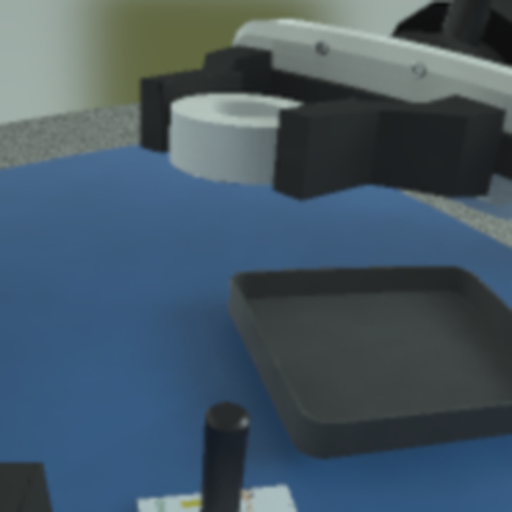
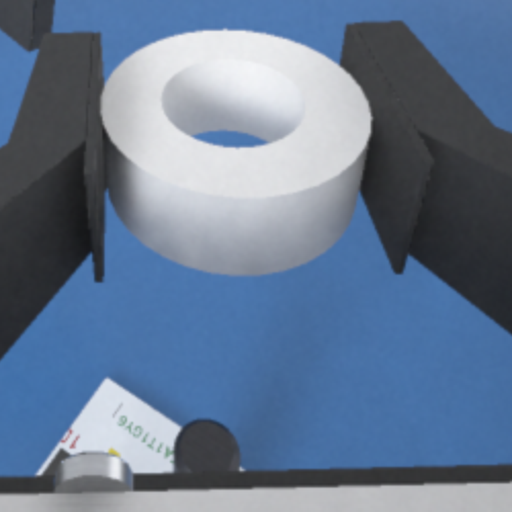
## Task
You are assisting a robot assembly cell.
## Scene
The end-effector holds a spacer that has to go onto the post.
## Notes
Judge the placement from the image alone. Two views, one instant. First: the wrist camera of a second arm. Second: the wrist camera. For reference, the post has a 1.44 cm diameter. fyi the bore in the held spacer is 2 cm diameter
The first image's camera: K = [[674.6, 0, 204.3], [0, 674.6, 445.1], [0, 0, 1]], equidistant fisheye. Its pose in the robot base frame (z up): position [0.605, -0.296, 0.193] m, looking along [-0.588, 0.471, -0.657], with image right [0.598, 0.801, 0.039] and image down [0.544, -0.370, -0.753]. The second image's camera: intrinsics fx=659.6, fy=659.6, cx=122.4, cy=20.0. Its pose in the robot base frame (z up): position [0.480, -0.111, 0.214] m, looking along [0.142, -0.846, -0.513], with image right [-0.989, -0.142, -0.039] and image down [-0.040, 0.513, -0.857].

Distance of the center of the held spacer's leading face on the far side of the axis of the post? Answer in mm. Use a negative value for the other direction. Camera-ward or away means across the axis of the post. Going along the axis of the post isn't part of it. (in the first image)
1
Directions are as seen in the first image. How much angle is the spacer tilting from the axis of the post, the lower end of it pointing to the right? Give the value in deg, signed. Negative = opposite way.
0
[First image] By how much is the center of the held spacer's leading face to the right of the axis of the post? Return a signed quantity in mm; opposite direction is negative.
-1
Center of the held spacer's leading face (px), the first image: (243, 161)
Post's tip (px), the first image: (227, 412)
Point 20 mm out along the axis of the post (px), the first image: (231, 359)
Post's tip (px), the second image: (206, 449)
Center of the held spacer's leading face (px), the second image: (227, 173)
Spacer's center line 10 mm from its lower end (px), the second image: (230, 122)
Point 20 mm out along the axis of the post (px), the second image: (209, 396)
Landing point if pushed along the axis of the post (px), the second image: (211, 450)
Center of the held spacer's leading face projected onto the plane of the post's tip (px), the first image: (226, 410)
